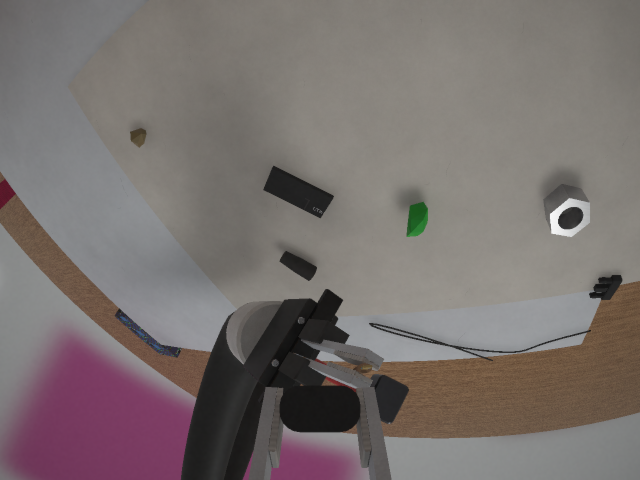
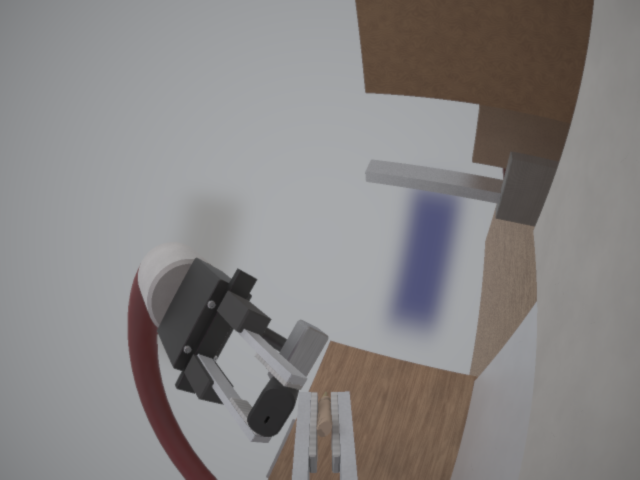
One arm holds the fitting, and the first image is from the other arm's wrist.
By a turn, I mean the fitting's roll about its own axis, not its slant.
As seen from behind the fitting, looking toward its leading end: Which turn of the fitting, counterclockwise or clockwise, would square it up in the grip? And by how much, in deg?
counterclockwise, 29°
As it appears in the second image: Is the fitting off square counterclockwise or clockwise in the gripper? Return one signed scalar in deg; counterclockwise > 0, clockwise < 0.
-29
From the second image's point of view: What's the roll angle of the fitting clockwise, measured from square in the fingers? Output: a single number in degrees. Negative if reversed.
29
